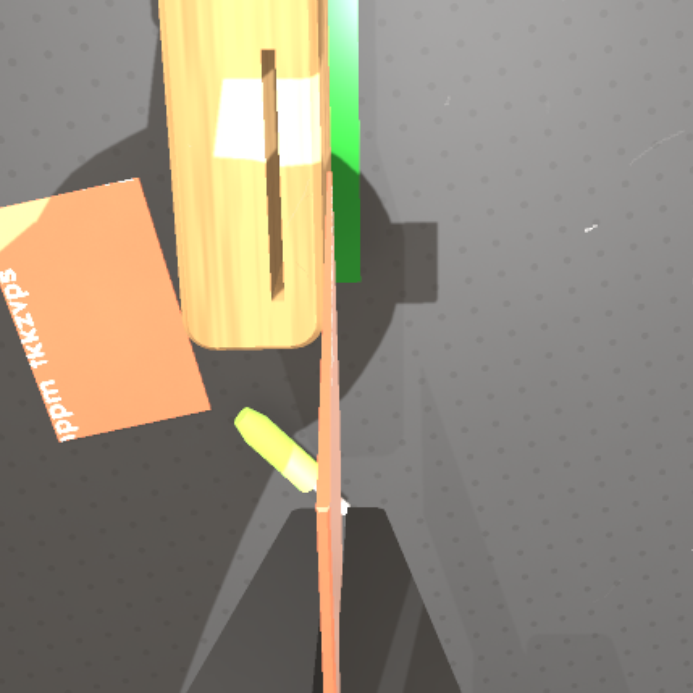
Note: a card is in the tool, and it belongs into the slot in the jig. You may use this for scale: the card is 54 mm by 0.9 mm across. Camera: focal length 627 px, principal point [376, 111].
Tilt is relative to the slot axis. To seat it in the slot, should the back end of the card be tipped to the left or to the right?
left
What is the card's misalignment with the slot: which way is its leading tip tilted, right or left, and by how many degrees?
Left, 2 degrees
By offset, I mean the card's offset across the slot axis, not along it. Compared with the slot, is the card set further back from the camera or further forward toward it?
Further back
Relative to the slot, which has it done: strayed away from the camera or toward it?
away
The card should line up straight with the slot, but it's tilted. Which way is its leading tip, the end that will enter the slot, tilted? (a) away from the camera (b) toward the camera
a
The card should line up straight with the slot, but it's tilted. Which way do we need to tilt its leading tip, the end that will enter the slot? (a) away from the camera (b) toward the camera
b
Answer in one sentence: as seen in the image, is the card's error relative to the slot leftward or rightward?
Its error is rightward.
